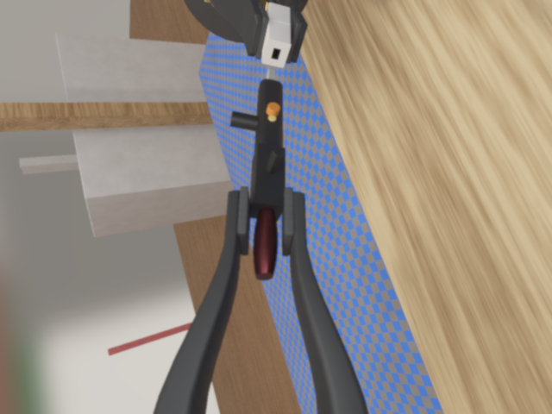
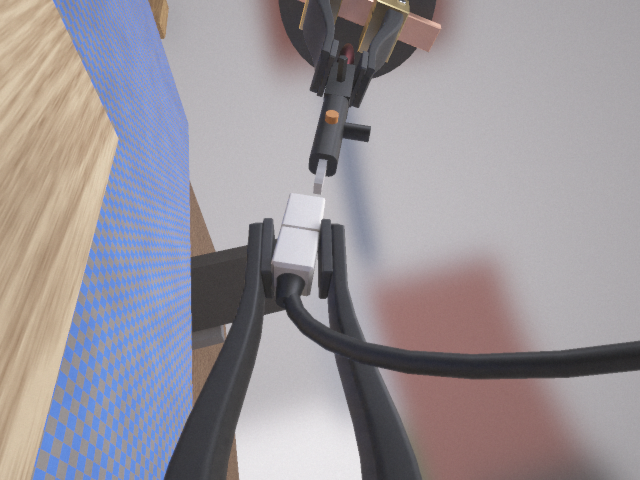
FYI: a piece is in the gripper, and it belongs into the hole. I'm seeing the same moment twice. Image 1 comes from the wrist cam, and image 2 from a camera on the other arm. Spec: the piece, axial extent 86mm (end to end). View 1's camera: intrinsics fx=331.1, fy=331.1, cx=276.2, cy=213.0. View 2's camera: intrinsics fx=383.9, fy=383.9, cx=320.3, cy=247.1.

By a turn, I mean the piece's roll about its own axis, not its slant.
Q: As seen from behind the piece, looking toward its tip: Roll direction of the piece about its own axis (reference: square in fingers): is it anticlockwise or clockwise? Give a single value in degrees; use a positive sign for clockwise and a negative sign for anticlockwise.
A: 12

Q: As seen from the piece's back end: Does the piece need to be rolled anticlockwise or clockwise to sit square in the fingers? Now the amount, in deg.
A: 12 degrees anticlockwise

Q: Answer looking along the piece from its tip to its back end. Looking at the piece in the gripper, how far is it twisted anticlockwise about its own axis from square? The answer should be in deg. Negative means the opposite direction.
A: 12
